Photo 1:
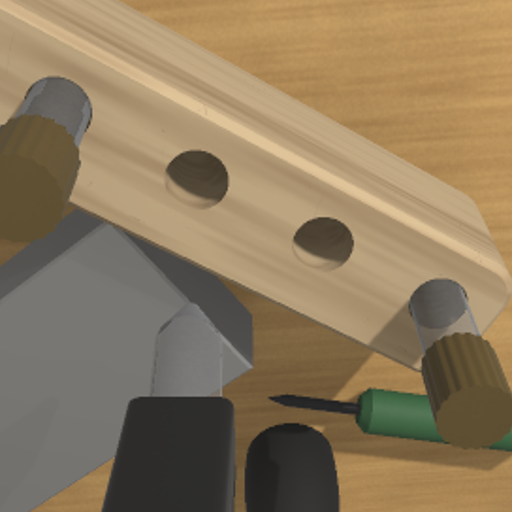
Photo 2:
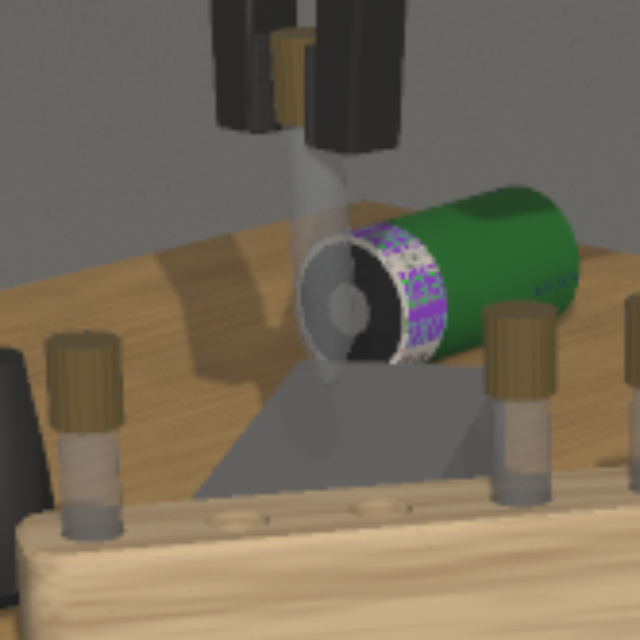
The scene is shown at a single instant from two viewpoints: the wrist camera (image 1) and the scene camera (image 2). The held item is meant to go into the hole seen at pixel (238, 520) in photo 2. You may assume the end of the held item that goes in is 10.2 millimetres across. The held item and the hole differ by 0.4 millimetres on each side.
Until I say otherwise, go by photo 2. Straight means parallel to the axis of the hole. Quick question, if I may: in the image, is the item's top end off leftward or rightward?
It is off 2° leftward.
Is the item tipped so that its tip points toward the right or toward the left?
Its tip points toward the right.
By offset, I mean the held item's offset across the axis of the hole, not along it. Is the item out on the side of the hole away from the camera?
Yes
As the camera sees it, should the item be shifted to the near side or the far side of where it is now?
the near side
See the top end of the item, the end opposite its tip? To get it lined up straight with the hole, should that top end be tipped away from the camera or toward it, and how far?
Toward the camera, 2 degrees.
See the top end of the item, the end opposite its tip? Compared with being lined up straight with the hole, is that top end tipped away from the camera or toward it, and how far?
Away from the camera, 2 degrees.
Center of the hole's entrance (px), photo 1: [322, 245]
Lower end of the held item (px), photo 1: [191, 309]
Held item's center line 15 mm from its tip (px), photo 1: [187, 367]
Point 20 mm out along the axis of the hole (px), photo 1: [331, 304]
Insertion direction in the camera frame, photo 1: [-0.03, -0.54, 0.84]
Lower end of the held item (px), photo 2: [329, 383]
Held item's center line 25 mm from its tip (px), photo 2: [320, 241]
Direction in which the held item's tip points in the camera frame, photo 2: [0.04, 0.92, 0.38]
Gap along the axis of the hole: 1.99 cm
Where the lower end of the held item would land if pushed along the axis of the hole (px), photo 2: [332, 492]
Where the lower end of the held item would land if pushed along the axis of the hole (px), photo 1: [196, 250]
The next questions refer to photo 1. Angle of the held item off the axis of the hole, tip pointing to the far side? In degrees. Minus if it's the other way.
-3
